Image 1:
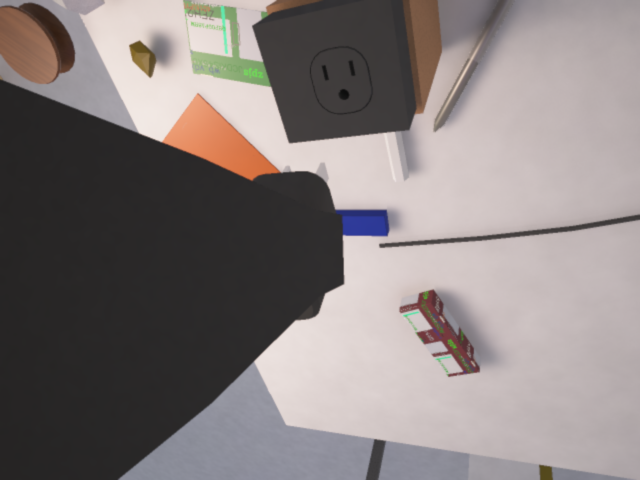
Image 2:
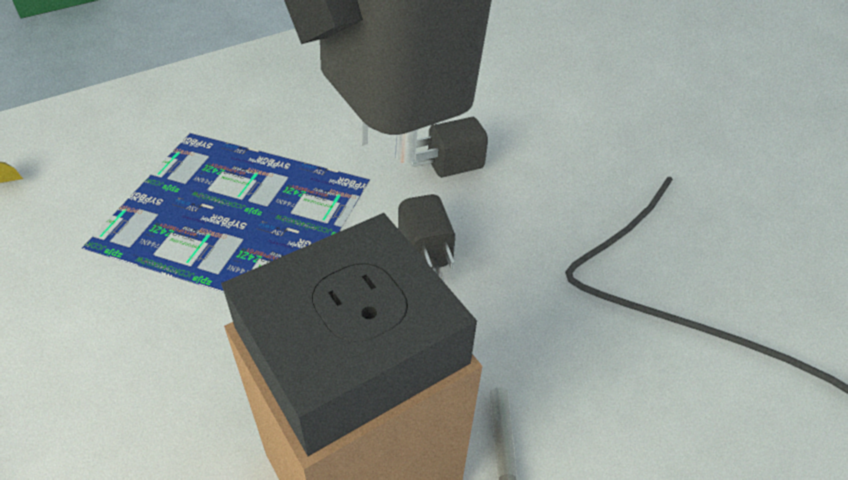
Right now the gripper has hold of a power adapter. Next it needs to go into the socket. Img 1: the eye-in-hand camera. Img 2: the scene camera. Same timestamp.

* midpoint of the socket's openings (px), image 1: [341, 81]
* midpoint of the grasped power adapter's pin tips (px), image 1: [311, 184]
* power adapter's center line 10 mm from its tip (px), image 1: [303, 200]
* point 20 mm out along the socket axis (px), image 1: [328, 98]
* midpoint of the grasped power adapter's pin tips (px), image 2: [392, 143]
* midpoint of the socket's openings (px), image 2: [359, 300]
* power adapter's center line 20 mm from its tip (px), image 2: [397, 72]
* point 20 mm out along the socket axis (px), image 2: [357, 260]
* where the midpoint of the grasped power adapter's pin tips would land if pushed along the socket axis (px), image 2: [393, 317]
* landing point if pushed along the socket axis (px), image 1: [357, 105]

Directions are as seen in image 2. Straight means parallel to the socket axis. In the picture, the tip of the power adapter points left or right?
left

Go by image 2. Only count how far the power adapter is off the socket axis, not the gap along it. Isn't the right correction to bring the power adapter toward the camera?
No

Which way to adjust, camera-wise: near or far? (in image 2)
Far.

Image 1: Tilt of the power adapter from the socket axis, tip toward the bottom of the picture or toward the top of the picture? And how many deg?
2 deg up
